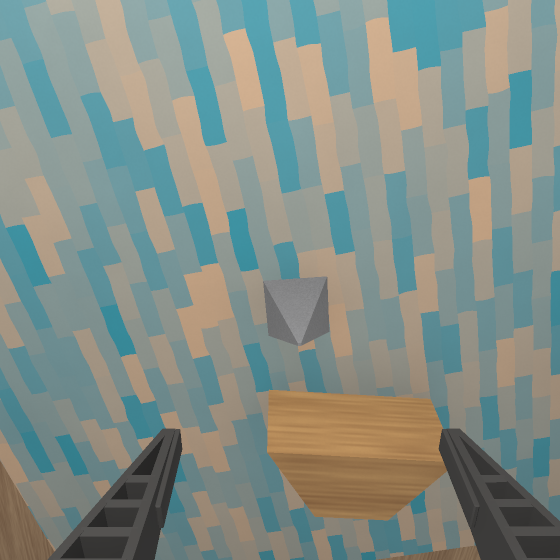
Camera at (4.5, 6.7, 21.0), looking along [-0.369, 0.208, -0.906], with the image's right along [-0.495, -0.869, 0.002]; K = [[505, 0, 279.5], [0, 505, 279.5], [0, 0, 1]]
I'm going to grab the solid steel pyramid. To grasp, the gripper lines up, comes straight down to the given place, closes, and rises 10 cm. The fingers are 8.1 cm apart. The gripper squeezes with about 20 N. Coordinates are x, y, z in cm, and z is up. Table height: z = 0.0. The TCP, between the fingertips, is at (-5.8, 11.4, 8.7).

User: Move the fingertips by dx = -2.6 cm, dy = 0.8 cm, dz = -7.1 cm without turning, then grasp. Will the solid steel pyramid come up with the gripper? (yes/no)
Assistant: no

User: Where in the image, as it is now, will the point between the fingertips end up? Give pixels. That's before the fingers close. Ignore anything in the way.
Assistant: (312, 374)

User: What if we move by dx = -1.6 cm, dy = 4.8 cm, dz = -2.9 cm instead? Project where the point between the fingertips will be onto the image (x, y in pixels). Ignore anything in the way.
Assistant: (219, 459)

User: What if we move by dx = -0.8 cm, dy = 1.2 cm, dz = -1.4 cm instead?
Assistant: (289, 438)

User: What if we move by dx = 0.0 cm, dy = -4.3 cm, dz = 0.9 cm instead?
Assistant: (447, 402)

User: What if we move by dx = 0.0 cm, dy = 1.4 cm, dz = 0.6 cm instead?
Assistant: (272, 469)
